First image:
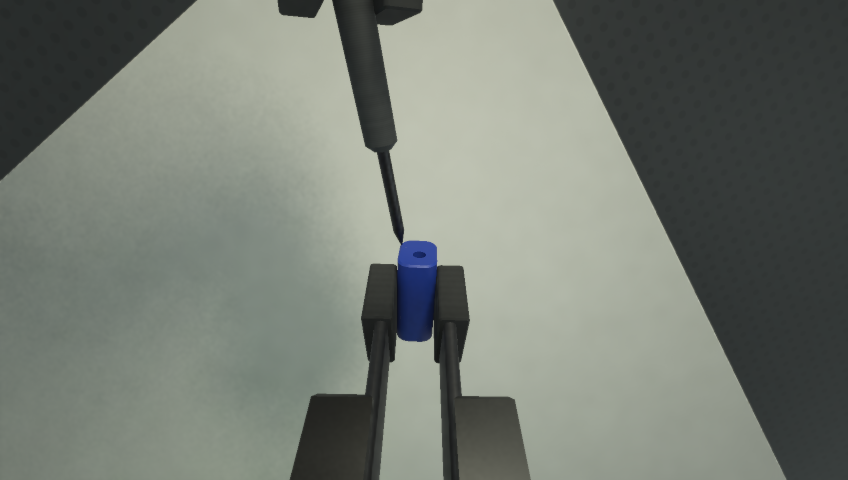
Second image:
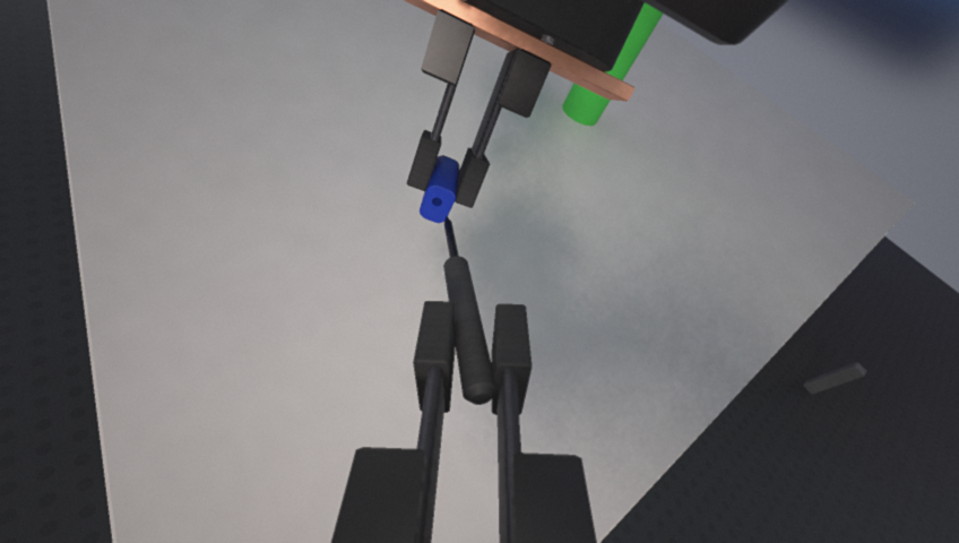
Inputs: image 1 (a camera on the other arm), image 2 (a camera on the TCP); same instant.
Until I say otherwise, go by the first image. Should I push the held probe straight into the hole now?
No. Tilt the held probe's tail end 10° to the right and 4° away from the viewer, pivoting on its tip. Move the held probe 6.1 mm to the right and 4.9 mm toward the viewer. Then guide it straight in.
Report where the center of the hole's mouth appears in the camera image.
[419, 254]
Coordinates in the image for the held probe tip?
[401, 244]
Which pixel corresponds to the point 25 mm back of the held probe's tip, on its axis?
[387, 175]
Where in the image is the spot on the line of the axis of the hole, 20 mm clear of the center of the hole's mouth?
[421, 197]
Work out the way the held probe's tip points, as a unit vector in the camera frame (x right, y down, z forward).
[0.13, 0.85, 0.51]
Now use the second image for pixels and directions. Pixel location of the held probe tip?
[446, 216]
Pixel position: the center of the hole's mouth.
[437, 201]
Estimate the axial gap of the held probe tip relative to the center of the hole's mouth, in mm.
1.1
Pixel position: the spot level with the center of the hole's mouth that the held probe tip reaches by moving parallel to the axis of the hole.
[446, 215]
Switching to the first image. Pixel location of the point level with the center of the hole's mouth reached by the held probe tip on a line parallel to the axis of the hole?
[401, 247]
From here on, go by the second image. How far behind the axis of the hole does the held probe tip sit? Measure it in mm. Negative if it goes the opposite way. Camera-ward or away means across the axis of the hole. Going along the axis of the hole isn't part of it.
5.7
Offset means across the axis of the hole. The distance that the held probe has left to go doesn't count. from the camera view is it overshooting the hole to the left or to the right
to the right
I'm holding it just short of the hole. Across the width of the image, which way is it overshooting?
To the right.
